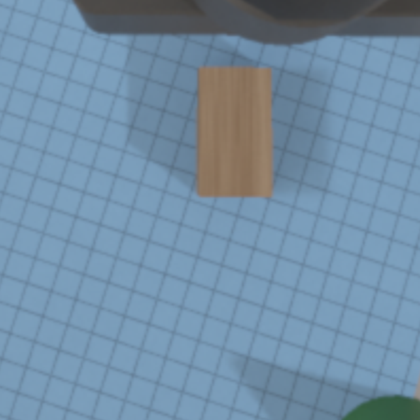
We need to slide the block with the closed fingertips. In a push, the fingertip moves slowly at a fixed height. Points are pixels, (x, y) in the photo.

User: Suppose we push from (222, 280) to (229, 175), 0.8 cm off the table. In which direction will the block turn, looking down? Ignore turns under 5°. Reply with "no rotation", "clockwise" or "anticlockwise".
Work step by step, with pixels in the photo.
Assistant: In the photo, it goes mostly up.
The center of mass is at (233, 132).
The push's line passes through the center of mass.
Pushing up, through the center of mass, slides it with almost no turn.
Answer: no rotation
